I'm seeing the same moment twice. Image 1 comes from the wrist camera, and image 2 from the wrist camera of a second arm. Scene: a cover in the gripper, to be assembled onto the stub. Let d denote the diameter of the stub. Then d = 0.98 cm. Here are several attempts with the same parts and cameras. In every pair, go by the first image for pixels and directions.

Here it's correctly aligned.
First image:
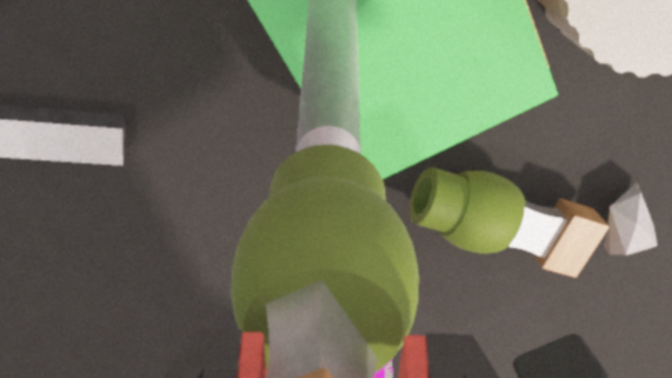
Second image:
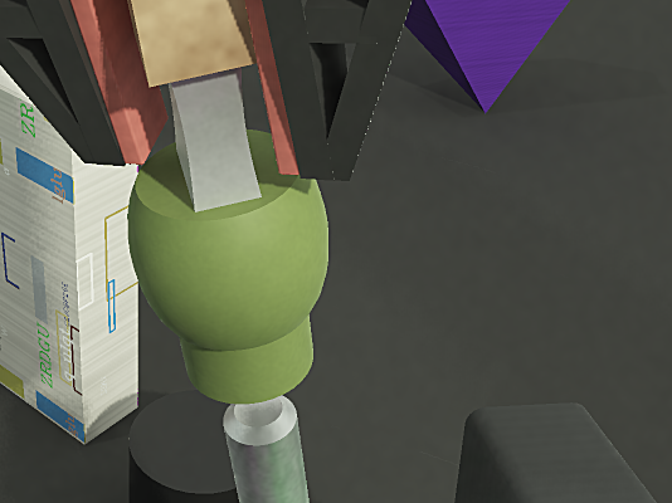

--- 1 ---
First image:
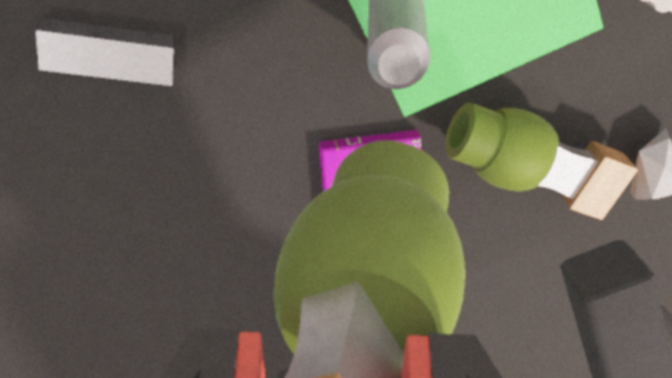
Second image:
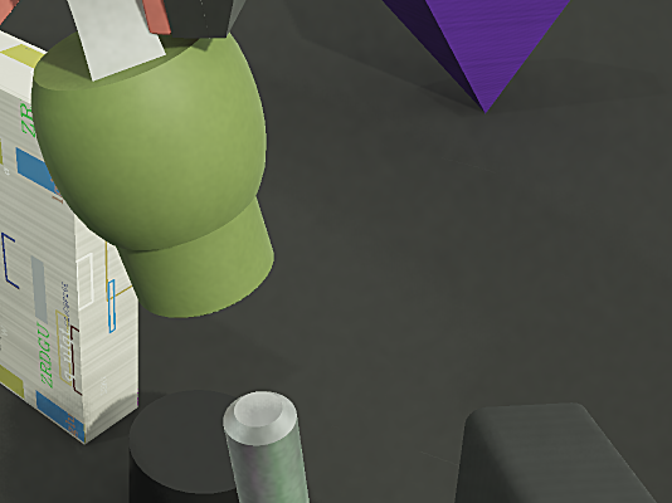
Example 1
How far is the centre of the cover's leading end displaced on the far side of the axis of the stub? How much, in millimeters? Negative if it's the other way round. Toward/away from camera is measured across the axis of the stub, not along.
4.9
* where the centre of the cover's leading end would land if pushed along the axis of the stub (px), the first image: (387, 95)

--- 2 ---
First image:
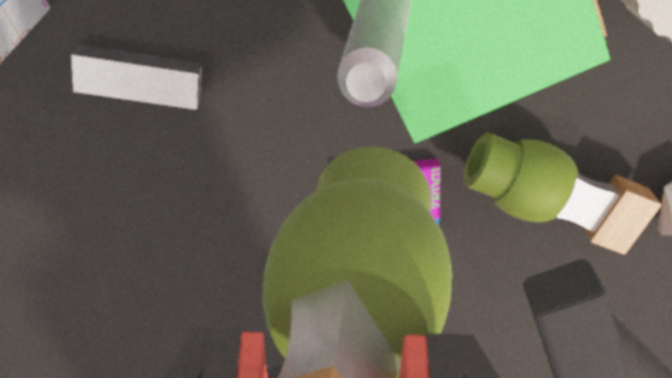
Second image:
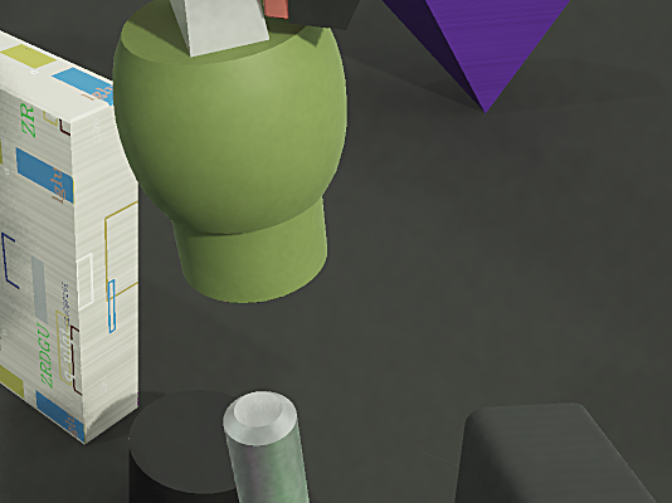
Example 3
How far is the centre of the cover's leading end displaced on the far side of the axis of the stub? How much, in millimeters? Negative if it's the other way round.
2.8
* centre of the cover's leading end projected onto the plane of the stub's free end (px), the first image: (390, 105)

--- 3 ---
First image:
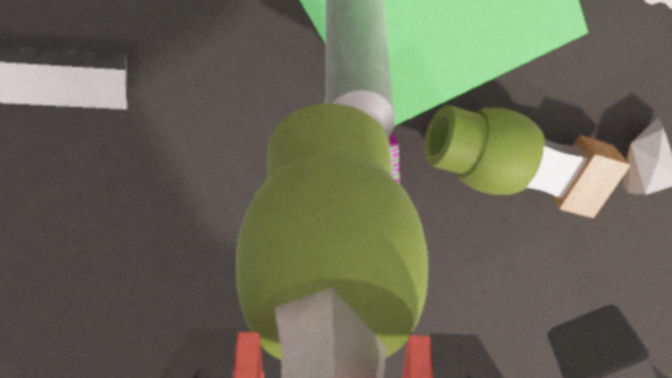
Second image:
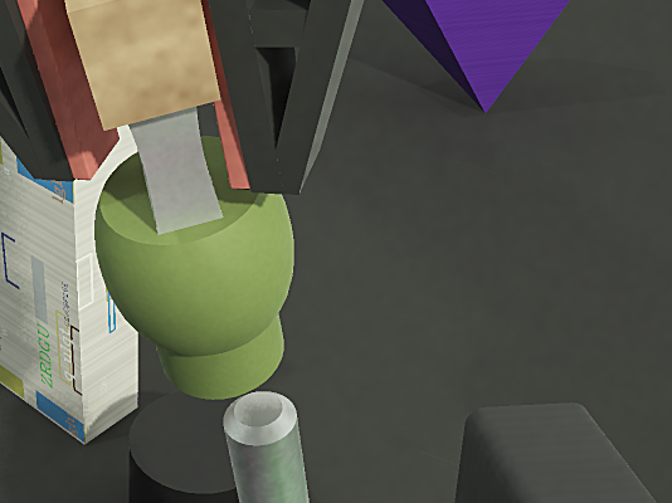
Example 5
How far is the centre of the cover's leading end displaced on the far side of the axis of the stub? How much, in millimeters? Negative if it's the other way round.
-2.1
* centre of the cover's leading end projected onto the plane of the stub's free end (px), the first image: (328, 117)
